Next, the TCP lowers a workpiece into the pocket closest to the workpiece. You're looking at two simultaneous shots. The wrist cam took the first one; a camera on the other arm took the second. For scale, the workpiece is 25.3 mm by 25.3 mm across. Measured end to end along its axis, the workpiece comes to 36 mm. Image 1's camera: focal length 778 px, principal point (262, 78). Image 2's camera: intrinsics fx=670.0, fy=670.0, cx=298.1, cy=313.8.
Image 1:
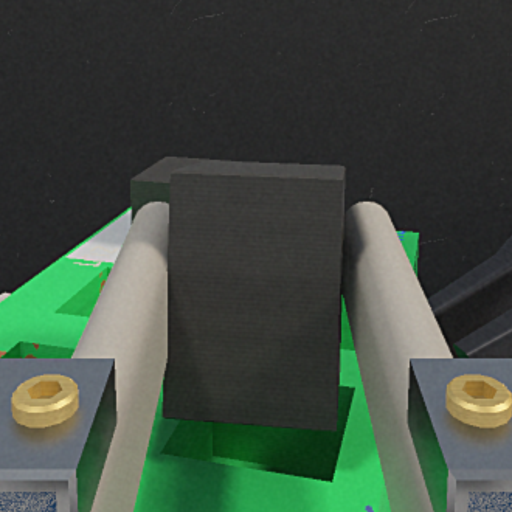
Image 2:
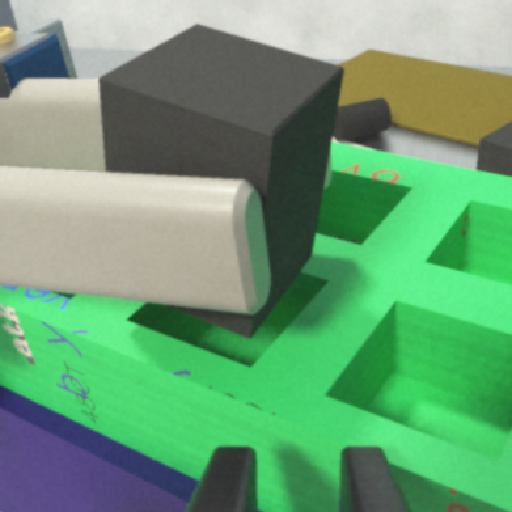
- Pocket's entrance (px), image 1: (265, 418)
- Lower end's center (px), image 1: (258, 394)
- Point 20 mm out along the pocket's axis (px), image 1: (266, 301)
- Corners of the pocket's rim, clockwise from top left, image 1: (212, 367), (355, 387), (332, 482), (159, 453)
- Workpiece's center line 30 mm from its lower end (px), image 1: (264, 205)
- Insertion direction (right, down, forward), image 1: [-0.01, 0.99, 0.14]
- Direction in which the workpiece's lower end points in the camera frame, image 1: [-0.03, 1.00, -0.04]
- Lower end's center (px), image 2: (218, 271)
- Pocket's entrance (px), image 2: (230, 299)
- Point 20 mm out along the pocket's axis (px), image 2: (216, 200)
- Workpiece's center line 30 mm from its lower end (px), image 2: (227, 111)
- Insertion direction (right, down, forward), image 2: [0.05, 0.78, 0.62]
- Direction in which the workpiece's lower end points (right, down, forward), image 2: [-0.12, 0.73, 0.67]
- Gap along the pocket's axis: 0.52 cm
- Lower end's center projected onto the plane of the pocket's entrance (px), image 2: (221, 294)
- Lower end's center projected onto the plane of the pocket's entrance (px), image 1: (258, 425)
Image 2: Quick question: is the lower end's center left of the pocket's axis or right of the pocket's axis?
Left
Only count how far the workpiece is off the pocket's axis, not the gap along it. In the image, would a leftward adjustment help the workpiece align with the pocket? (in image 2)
No
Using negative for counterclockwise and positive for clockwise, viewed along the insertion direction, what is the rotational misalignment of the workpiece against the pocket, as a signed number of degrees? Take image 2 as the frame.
-7°
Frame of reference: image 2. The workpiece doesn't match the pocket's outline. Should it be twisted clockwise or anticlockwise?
clockwise
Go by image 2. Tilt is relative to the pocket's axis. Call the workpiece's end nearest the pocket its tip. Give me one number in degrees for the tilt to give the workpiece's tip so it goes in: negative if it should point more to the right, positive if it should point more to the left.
-9°
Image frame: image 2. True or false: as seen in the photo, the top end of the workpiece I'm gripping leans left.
False
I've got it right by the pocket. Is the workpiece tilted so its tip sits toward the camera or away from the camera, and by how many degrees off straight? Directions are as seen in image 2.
Tip away from the camera, 6°
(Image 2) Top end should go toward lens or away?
away
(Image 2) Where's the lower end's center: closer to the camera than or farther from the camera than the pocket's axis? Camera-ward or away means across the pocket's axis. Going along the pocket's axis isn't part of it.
Farther
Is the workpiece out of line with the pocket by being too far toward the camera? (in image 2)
No
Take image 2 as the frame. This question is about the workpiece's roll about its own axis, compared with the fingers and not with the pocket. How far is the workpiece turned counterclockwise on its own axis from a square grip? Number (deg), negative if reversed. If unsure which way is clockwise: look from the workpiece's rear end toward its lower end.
-7
